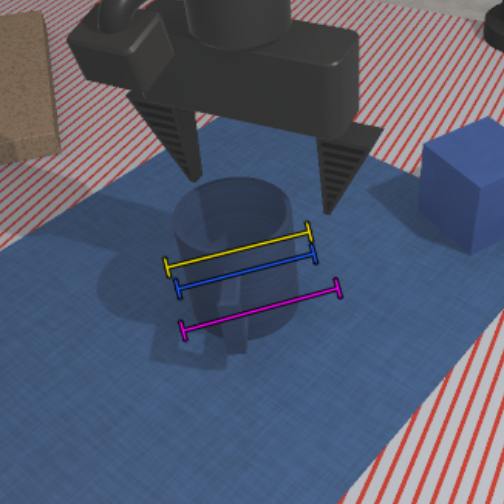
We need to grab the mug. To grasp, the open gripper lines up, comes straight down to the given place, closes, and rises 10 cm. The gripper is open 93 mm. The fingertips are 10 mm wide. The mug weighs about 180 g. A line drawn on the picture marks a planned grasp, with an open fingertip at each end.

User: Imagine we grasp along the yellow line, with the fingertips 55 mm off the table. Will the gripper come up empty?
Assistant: No
